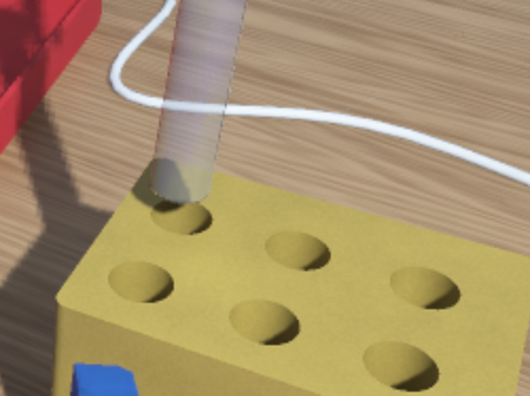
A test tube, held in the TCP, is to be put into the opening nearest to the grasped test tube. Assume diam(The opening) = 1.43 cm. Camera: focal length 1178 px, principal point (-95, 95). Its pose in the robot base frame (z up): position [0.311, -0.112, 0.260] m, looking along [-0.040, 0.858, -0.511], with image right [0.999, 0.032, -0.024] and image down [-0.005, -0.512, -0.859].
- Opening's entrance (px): (181, 216)
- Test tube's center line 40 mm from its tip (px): (207, 33)
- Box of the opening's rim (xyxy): [150, 198, 212, 234]
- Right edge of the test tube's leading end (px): (205, 194)
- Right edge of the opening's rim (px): (212, 220)
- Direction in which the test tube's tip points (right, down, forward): [-0.05, 0.88, 0.47]
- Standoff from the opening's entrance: 8.1 mm
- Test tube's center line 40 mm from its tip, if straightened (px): (196, 37)
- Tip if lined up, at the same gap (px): (184, 188)
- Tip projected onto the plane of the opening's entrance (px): (175, 218)
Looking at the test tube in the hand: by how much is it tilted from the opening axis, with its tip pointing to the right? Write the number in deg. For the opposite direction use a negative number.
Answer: -3
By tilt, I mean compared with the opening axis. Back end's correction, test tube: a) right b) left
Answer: b
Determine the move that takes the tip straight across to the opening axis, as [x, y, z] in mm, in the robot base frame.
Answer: [1.5, 0.7, 0.0]
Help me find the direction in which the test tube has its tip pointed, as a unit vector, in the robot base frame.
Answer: [-0.07, -0.05, -1.00]
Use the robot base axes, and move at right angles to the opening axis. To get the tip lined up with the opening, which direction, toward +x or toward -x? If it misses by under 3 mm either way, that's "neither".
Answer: neither
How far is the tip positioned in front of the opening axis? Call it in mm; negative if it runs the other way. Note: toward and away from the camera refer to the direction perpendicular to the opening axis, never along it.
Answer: +1.0
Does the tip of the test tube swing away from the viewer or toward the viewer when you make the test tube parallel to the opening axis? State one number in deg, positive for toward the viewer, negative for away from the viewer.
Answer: -4
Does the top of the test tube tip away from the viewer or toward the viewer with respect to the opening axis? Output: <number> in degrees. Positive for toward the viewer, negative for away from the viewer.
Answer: -4
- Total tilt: 5°
